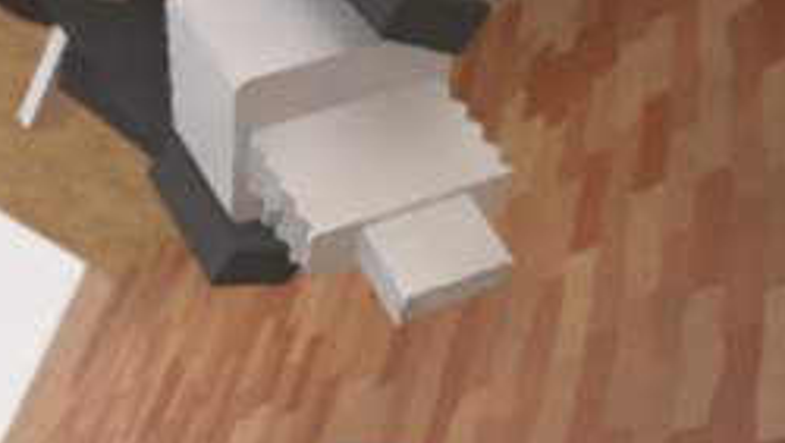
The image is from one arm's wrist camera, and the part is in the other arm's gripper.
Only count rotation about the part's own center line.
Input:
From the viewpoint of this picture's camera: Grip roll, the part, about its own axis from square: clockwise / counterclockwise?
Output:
Counterclockwise
